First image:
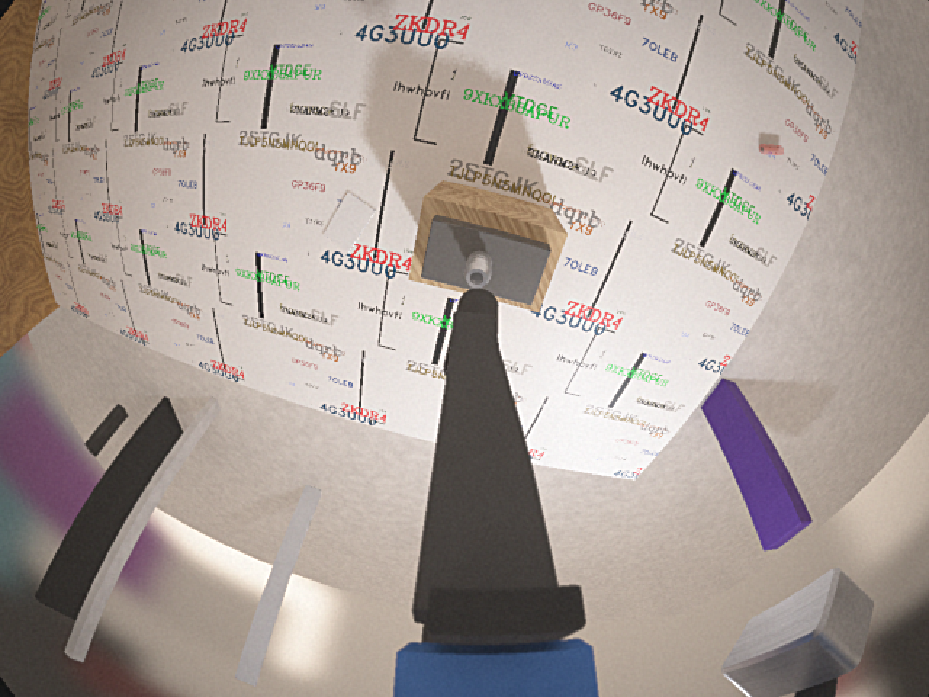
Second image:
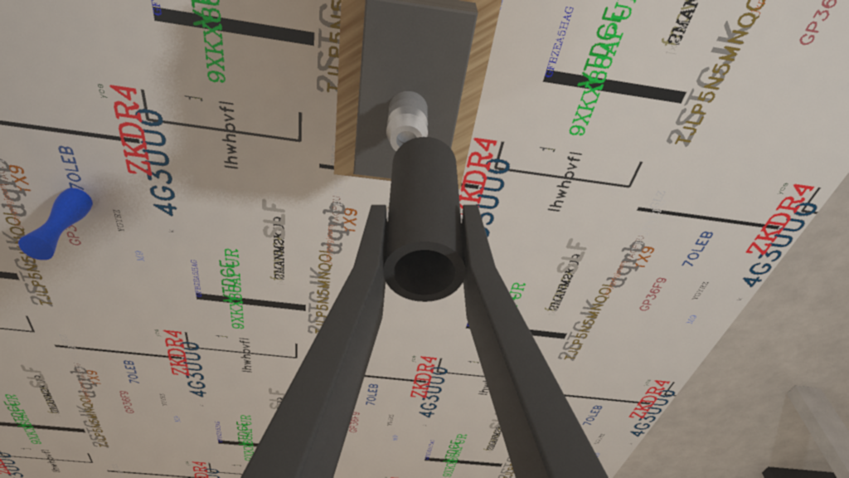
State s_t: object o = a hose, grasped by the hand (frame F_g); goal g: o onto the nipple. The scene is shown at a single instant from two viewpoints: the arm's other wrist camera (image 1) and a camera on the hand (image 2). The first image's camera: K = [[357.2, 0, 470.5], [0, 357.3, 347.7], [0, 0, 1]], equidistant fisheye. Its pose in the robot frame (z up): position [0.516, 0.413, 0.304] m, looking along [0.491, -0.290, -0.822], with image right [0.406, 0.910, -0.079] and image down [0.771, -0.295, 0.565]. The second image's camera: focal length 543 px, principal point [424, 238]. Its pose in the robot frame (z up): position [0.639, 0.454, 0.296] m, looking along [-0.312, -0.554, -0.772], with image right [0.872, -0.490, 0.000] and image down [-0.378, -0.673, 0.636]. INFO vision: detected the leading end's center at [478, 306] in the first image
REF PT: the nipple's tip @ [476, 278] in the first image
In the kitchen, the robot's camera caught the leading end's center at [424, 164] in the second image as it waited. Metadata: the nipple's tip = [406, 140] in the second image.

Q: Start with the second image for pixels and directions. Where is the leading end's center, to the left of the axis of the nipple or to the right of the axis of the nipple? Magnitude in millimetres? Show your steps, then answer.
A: Leading end at [424, 164], nipple at [406, 140]
Gap along the axis ≈ 21.6 mm
Pushed straight on, it lands at [424, 133]
Its miss has a component of 17.6 px right
Scale that way ≈ 2.71 px/mm
Offset = 17.6 / 2.71 = 6.5 mm
So: 6.5 mm right
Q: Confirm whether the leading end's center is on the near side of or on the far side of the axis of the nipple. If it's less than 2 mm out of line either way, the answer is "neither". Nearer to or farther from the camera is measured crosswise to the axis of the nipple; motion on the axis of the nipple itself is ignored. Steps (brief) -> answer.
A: The second image: leading end at [424, 164], nipple at [406, 140]
The first image: leading end at [478, 306], nipple at [476, 278]
Let g be the gap along the axis, d the offset away from the second image's camera, and s the offset to the right in the second image
s ≈ 6.5 mm
In the second image it looks 7.7 mm out along the axis: 0.49 g + 0.87 d - 0.03 s = 7.7
In the first image it looks 3.2 mm across the axis (right is positive): -1.0 d + 0.02 s = 3.2
Solving: g = 21.6 mm, d = -3.1 mm
So: Near side
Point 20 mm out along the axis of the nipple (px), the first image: [474, 293]
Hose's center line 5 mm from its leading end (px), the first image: [477, 311]
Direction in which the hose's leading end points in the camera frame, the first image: [0.08, -0.56, 0.82]
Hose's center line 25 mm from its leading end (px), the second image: [424, 208]
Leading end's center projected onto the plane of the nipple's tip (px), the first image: [480, 289]
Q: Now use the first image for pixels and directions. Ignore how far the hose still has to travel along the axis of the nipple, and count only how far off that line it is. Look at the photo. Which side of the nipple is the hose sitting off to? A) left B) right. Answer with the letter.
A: B
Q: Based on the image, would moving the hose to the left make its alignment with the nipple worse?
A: No
